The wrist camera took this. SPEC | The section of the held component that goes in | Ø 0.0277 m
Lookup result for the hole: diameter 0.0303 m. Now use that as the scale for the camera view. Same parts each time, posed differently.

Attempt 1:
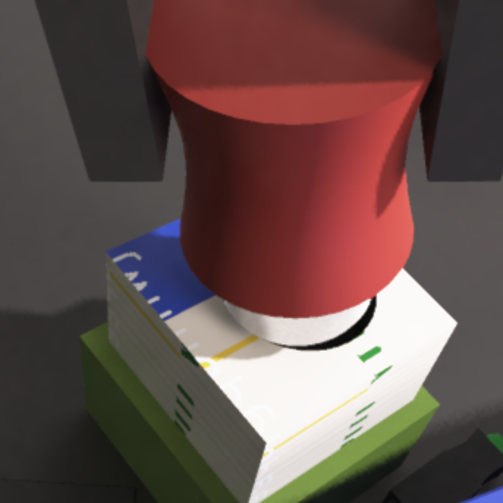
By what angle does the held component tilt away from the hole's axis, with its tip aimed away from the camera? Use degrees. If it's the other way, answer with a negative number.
3
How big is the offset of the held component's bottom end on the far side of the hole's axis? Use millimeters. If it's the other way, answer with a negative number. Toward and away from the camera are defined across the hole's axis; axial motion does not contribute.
-4.4
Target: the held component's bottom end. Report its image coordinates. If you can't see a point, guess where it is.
[297, 287]
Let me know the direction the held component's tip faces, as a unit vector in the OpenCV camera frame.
[0.00, 0.50, 0.87]

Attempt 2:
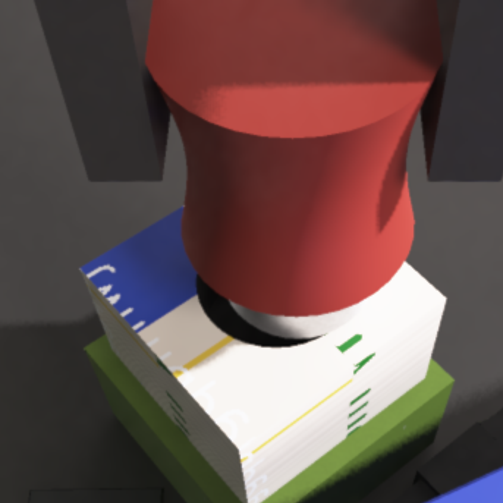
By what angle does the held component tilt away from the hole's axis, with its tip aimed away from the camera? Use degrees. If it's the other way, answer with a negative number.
0
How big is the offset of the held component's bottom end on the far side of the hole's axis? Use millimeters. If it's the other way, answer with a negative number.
-0.2
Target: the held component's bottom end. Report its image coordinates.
[298, 278]
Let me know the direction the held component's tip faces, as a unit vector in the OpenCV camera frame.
[0.01, 0.45, 0.89]

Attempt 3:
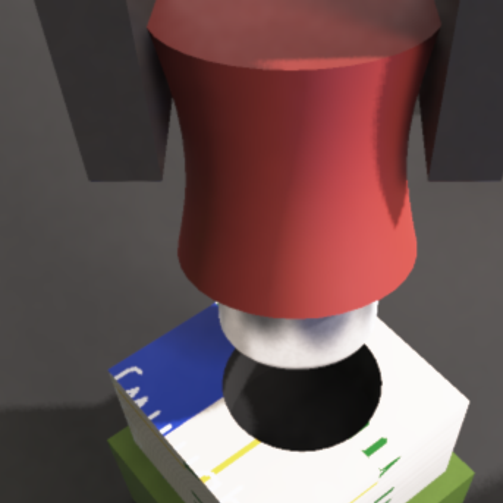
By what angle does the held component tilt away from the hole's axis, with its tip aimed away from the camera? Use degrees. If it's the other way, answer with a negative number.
-13
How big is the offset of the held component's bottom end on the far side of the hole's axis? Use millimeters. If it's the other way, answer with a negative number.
5.3
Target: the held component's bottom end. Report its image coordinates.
[298, 319]
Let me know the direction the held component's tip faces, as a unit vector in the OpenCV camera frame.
[0.01, 0.68, 0.73]

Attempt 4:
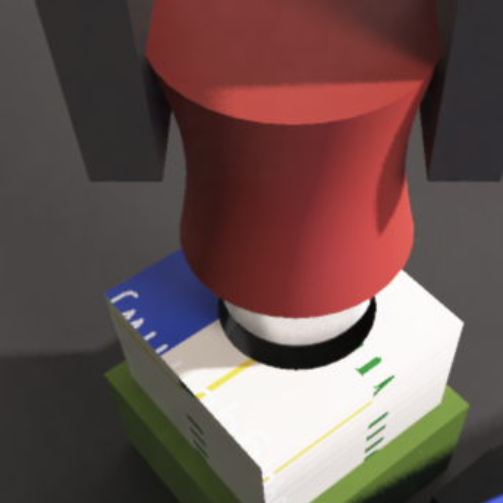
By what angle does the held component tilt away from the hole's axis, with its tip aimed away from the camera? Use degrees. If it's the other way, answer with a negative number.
0
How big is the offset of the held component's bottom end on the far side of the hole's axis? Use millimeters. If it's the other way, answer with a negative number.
0.0
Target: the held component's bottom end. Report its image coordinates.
[297, 287]
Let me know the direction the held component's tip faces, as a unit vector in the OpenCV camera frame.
[0.00, 0.50, 0.87]

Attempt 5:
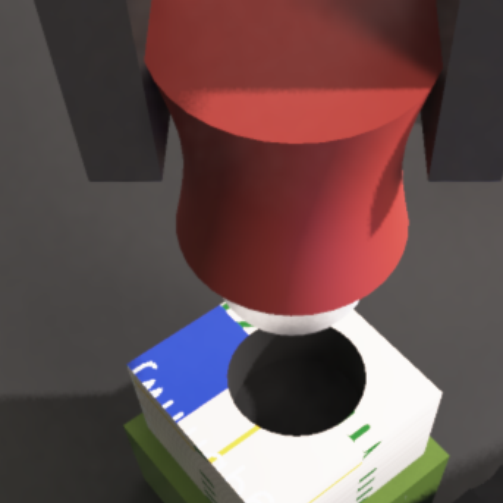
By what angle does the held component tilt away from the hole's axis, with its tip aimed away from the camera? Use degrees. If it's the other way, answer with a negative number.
4
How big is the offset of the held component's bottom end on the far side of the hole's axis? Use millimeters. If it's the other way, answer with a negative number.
3.4
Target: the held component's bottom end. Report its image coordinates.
[291, 275]
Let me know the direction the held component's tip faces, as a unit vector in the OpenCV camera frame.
[-0.02, 0.43, 0.90]

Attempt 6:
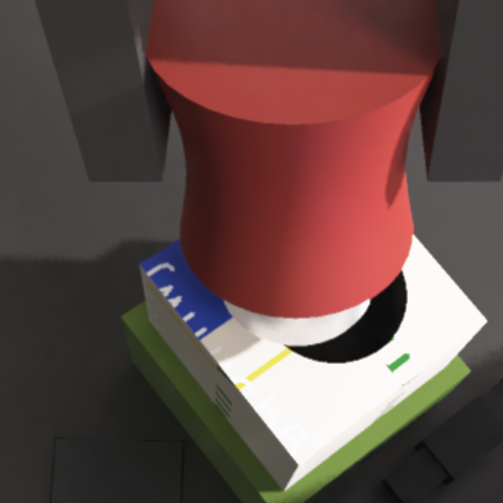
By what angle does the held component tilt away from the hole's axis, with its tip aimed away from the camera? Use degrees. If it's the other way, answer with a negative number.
-13
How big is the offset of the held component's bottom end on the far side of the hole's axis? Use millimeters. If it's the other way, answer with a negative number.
-5.0
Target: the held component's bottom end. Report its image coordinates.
[297, 287]
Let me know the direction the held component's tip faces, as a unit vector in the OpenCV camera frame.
[0.00, 0.50, 0.87]

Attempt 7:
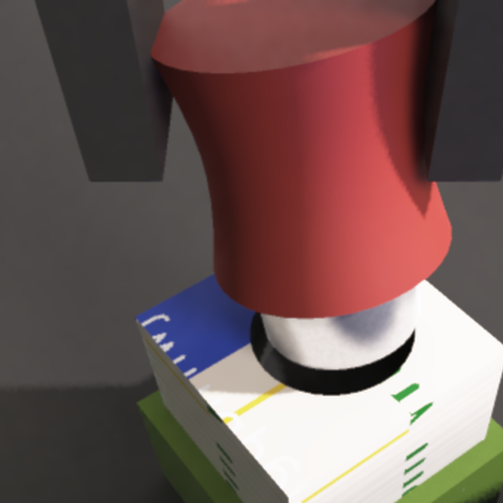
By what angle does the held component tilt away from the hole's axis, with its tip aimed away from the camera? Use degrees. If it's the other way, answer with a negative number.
-10
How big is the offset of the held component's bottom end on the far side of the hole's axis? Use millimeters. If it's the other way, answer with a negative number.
-1.1
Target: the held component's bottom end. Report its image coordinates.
[343, 319]
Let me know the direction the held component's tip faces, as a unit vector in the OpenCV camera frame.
[0.17, 0.69, 0.71]

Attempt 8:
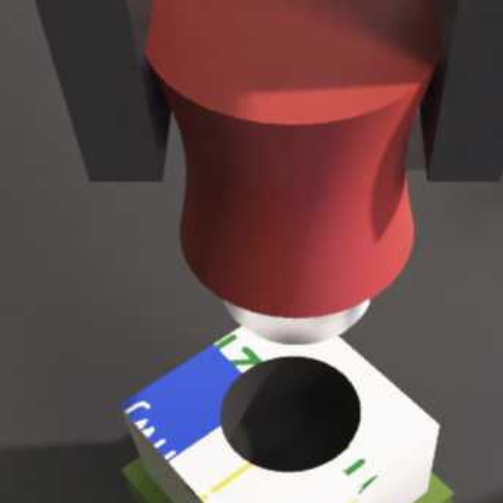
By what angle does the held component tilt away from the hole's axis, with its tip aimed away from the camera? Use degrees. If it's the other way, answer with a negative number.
3
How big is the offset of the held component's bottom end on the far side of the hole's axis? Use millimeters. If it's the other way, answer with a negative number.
6.2
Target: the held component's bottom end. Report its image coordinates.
[297, 287]
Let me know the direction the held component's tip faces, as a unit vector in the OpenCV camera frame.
[0.00, 0.50, 0.87]
